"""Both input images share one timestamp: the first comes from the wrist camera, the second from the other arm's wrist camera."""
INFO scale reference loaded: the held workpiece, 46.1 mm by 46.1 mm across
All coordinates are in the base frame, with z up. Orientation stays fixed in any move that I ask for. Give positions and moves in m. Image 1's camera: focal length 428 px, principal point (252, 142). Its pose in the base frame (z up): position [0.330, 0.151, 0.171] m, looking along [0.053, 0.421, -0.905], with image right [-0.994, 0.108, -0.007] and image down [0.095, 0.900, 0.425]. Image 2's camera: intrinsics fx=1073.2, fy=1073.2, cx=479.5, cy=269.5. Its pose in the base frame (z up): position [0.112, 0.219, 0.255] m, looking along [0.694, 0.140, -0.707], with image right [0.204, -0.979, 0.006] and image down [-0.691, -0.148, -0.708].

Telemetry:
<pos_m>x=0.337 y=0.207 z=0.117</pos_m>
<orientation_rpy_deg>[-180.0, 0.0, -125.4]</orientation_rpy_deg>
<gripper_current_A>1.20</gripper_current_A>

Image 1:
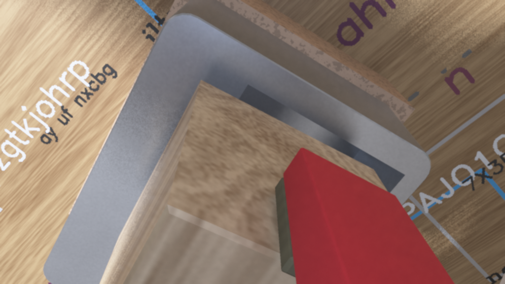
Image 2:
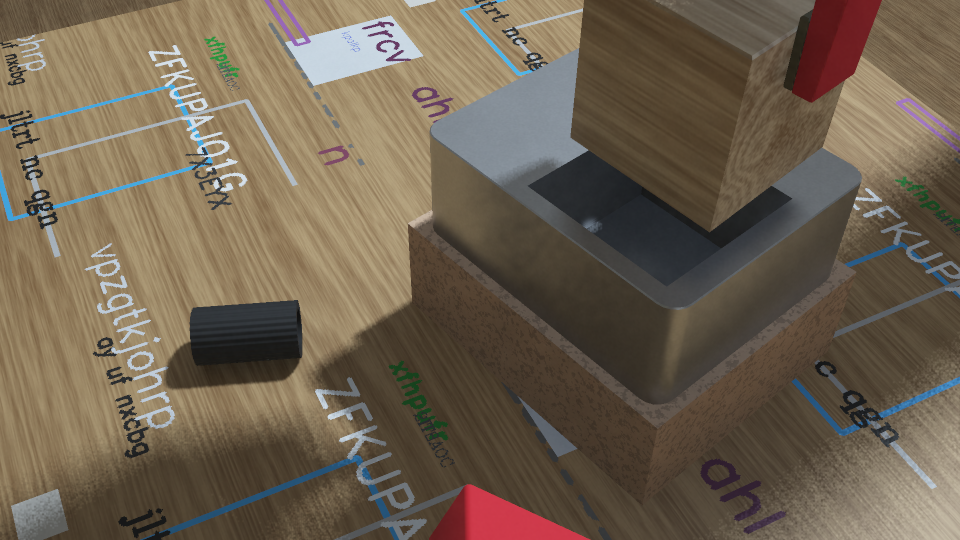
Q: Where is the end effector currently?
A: x=0.337 y=0.207 z=0.117
